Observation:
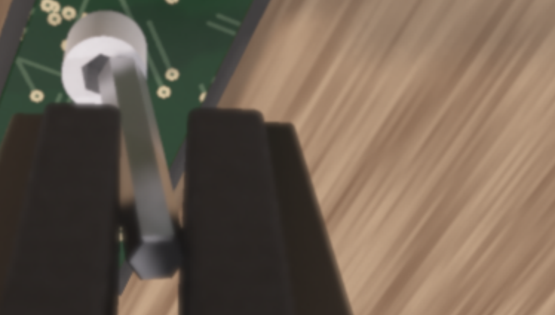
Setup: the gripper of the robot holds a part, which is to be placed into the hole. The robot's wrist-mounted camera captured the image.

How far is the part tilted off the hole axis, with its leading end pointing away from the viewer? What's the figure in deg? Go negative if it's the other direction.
0

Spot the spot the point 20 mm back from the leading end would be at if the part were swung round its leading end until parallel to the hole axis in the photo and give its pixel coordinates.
(117,160)

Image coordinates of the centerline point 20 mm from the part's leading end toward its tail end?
(138,161)

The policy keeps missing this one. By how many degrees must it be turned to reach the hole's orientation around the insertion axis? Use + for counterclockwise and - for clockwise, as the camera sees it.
-21°

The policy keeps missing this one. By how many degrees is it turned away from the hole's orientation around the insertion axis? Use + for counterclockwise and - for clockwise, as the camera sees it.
21°

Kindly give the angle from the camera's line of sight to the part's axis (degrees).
27°

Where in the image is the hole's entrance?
(104,75)

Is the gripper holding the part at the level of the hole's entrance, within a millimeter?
yes

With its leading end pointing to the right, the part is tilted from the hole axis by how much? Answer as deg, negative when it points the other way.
-6

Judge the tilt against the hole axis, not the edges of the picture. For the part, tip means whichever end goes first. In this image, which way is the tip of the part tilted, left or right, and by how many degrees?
Left, 6 degrees

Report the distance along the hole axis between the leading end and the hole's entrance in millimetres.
0.4 mm

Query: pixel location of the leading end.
(121,75)

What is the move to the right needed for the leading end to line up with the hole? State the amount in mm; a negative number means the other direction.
-2.0

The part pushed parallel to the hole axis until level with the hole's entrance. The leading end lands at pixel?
(121,73)

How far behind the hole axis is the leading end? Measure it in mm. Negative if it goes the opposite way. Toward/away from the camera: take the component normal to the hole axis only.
-0.5

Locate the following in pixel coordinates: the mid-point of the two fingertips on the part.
(151,205)

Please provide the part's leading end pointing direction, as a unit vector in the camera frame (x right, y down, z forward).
[-0.14, -0.57, 0.81]
